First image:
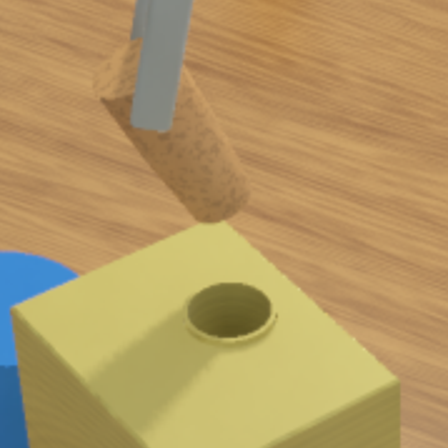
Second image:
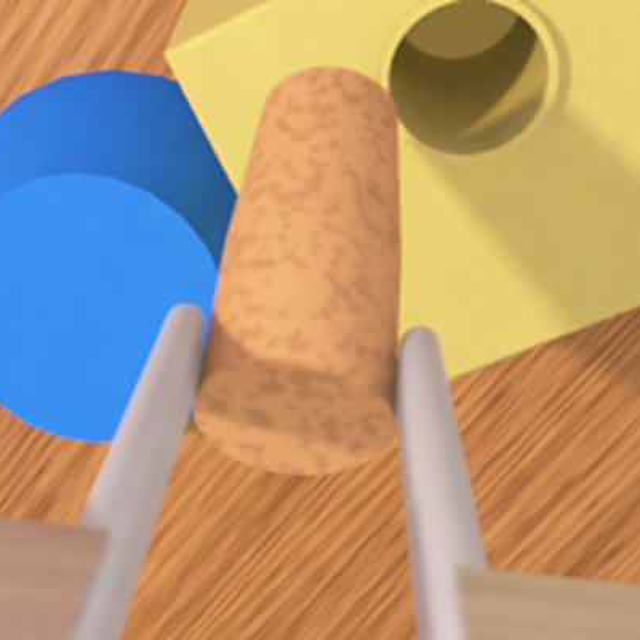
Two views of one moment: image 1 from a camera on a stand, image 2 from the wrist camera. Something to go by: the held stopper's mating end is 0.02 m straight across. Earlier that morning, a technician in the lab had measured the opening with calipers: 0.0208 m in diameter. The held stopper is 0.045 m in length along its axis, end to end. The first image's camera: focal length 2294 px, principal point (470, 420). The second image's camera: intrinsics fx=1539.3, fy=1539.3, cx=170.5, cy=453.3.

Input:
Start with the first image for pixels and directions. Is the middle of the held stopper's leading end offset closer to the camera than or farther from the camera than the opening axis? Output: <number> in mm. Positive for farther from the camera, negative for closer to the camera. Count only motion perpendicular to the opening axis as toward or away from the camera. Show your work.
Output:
The first image: tip at (222, 200), opening at (229, 309)
The second image: tip at (329, 118), opening at (467, 79)
Let g be the gap along the axis, d the offset away from the first image's camera, and s the offset to the right in the first image
s ≈ -0.2 mm
In the first image it looks 26.9 mm out along the axis: 0.75 g + 0.66 d = 26.9
In the second image it looks -16.7 mm across the axis (right is positive): -0.96 d + 0.29 s = -16.7
Solving: g = 20.6 mm, d = 17.3 mm
Final answer: 17.3

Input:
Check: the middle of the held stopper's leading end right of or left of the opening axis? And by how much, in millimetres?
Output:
0.2 mm left

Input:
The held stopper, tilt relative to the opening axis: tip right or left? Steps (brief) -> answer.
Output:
Tip at (222, 200)
30 mm back along its center line: (162, 112)
If it were straight, that would be at (217, 100)
The difference has a component of 54.9 px left
At about 4.26 px/mm, that's 54.9 / 4.26 = 12.9 mm
Its tail end leans asin(12.9 / 30) = 25° that way, so its tip points right
Final answer: right
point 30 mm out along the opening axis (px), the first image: (224, 214)
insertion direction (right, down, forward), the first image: [-0.03, 0.72, 0.69]
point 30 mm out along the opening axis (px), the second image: (478, 158)
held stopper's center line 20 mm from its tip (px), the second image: (314, 242)
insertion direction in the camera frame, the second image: [0.12, -0.51, 0.85]
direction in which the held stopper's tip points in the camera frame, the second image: [0.14, -0.83, 0.54]
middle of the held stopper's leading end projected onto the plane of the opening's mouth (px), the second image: (335, 67)
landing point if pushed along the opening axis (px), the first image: (226, 264)

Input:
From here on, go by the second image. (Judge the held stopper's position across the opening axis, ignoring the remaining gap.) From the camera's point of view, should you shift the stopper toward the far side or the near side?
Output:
The far side

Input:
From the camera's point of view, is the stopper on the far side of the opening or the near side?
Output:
The near side
